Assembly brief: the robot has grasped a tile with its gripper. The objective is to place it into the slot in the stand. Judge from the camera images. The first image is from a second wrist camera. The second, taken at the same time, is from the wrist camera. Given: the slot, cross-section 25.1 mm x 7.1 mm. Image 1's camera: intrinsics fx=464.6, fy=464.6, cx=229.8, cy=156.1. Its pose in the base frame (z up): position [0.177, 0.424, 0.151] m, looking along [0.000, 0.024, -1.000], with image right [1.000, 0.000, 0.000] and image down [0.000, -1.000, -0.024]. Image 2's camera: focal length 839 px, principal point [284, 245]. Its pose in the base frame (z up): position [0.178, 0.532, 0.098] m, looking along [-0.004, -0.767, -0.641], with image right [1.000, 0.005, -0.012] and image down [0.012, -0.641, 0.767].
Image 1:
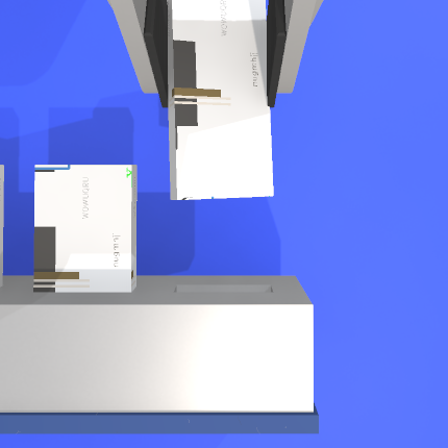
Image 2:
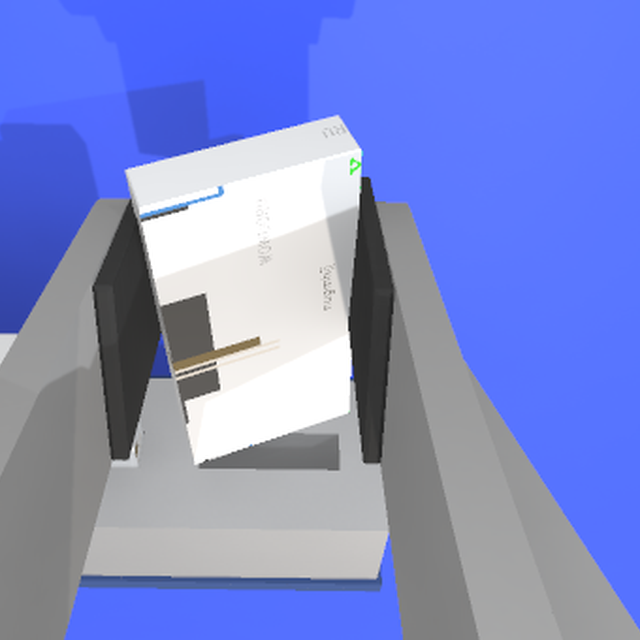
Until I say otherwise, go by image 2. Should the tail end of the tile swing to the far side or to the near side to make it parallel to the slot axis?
Near side
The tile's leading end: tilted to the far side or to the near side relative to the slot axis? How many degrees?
Near side, 3°
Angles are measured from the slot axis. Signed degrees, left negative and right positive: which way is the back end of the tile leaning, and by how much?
-2°
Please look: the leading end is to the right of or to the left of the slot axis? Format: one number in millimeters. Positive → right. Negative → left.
-0.4
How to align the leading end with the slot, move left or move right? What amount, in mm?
Right, 0.4 mm
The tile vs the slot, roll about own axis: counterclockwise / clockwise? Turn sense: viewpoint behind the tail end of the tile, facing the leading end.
Counterclockwise
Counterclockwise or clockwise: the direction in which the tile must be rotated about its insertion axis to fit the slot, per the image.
clockwise
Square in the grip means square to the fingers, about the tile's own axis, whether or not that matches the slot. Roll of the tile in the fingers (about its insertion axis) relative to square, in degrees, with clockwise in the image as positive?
-21°
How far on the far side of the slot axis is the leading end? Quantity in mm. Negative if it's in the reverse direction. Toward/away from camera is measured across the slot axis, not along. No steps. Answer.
-6.7
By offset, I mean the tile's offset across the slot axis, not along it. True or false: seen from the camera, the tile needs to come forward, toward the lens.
False
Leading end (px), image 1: [222, 198]
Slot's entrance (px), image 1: [223, 288]
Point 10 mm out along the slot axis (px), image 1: [223, 249]
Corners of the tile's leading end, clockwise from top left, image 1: [170, 200], [262, 196], [273, 196], [177, 200]
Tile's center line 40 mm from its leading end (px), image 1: [217, 38]
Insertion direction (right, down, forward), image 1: [0.00, 1.00, -0.02]
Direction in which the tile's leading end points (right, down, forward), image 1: [0.03, 1.00, -0.07]
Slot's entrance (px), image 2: [269, 450]
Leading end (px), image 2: [266, 421]
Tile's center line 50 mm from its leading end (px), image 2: [245, 182]
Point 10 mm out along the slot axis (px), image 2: [269, 424]
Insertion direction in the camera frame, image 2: [0.00, 0.64, 0.77]
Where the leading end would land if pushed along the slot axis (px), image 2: [268, 486]
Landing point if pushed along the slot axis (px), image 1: [222, 295]
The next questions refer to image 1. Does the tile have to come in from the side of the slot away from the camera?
No
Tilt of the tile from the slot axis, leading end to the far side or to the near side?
Near side
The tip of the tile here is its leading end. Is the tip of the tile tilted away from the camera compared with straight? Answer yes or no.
no
